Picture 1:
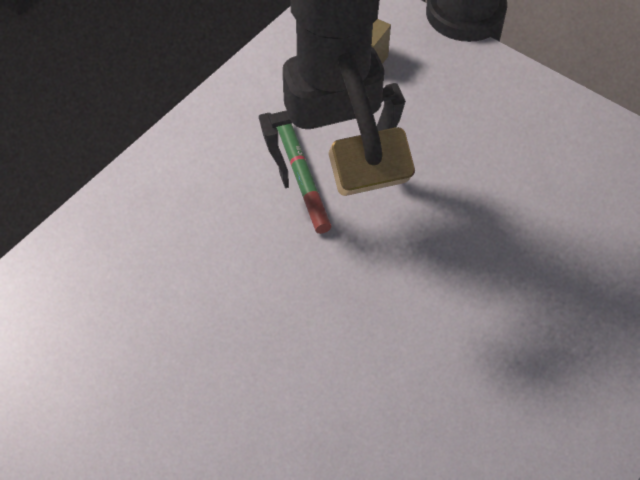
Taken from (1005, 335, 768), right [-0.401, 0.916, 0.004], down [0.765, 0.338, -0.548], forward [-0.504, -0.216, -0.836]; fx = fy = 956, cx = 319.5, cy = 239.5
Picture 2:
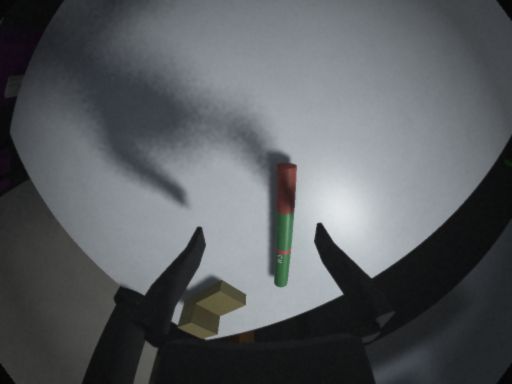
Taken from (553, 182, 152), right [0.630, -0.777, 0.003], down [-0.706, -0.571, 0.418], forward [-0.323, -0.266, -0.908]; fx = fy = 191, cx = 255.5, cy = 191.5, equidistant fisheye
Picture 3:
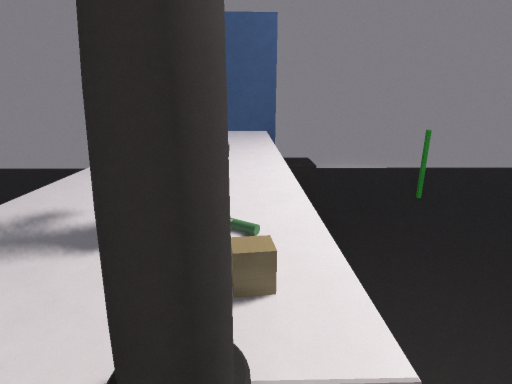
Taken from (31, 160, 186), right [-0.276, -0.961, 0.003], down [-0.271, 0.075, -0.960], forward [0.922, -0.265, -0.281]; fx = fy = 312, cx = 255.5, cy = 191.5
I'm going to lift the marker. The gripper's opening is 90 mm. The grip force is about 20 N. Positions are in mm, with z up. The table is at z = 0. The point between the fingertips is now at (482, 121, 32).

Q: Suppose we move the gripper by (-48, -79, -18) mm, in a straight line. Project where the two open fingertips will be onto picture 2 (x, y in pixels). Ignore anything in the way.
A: (246, 286) and (322, 280)

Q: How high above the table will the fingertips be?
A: 14 mm

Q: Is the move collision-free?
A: Yes

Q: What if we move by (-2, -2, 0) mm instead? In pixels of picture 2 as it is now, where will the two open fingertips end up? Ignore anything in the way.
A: (205, 239) and (315, 235)

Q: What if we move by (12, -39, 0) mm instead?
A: (250, 251) and (350, 244)

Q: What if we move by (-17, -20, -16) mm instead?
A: (216, 247) and (311, 244)
